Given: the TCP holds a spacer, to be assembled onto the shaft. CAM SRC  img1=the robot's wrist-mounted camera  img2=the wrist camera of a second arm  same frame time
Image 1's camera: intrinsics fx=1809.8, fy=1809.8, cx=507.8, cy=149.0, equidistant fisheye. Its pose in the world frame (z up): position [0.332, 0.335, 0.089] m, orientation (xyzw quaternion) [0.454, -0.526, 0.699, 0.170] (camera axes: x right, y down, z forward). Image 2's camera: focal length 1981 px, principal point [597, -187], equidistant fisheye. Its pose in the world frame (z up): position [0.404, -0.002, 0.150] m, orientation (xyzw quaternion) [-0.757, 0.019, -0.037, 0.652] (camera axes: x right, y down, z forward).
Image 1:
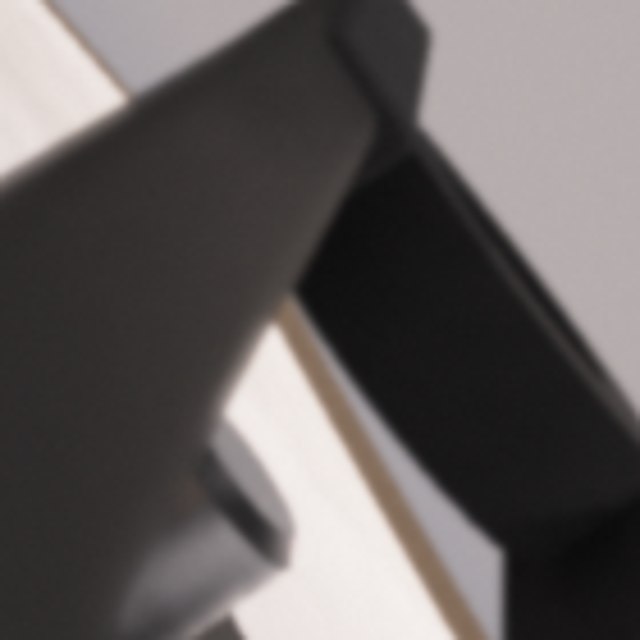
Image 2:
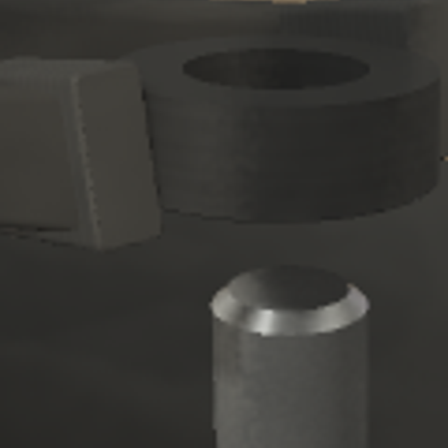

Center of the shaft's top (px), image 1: [243, 460]
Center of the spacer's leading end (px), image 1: [392, 372]
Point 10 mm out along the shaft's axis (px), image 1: [348, 386]
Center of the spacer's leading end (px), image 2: [276, 176]
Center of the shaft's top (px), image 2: [289, 288]
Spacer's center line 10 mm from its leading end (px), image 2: [276, 90]
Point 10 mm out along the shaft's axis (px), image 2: [288, 206]
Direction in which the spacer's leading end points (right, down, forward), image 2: [-0.03, 1.00, 0.09]
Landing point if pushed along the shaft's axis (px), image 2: [278, 286]
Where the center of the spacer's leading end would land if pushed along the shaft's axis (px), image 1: [249, 473]

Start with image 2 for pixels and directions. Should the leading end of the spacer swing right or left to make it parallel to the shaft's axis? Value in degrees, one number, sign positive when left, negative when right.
0

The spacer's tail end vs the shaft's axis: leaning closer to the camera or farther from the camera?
Farther

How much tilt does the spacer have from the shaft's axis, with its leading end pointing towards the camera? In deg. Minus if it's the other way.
4

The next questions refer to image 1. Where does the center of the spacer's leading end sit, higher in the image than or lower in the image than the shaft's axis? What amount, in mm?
1 mm lower
